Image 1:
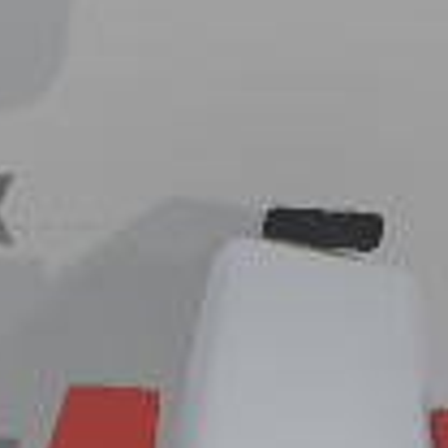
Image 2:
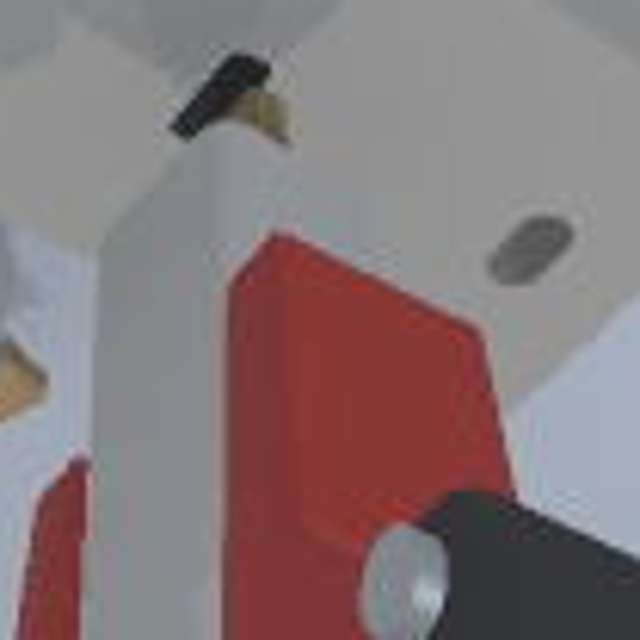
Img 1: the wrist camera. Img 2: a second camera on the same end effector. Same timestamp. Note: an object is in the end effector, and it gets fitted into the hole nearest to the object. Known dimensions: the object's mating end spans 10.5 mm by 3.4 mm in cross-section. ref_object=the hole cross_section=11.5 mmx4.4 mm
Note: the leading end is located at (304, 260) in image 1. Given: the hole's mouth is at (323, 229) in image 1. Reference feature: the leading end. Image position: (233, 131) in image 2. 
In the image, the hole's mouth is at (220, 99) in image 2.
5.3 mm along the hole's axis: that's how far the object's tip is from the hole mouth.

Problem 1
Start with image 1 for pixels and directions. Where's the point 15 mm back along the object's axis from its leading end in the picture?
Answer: (299, 363)
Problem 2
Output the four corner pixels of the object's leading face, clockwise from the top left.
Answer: (255, 234), (361, 257), (353, 285), (247, 263)
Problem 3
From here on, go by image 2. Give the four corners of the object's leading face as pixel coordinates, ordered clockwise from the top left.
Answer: (255, 82), (285, 101), (211, 178), (181, 160)
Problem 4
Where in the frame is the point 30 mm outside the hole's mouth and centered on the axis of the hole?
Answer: (212, 415)
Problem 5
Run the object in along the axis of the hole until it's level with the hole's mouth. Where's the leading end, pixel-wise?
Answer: (234, 83)
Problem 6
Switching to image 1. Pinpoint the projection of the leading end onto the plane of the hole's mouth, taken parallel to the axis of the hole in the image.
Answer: (300, 228)
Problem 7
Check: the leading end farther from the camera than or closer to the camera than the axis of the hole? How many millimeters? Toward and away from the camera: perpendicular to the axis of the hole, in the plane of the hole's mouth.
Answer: 0.5 mm closer
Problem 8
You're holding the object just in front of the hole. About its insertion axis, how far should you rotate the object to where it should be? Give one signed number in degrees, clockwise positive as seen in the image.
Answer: -6°
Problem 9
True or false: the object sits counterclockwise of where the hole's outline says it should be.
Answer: False.
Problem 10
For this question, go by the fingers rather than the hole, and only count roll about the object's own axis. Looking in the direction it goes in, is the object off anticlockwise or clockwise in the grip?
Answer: clockwise
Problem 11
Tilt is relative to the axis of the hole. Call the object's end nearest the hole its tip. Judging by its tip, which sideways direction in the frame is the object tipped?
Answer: Right
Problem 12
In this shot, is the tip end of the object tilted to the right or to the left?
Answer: It's tilted to the right.
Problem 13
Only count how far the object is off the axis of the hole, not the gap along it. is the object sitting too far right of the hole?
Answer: no
